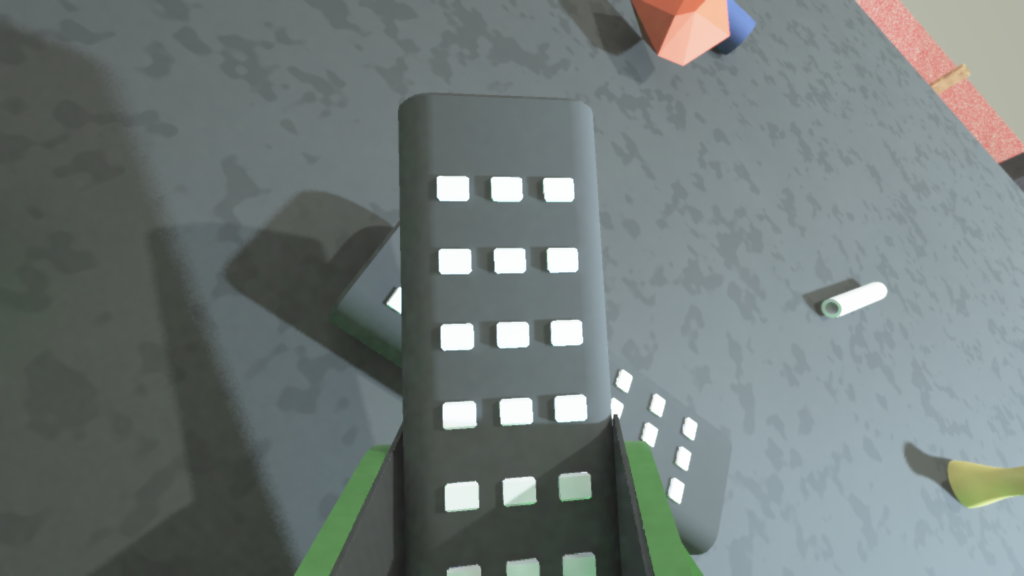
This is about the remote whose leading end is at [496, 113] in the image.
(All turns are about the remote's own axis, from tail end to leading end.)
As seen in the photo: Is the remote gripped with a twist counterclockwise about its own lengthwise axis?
no
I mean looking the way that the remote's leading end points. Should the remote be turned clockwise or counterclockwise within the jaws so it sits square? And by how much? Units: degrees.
15 deg counterclockwise
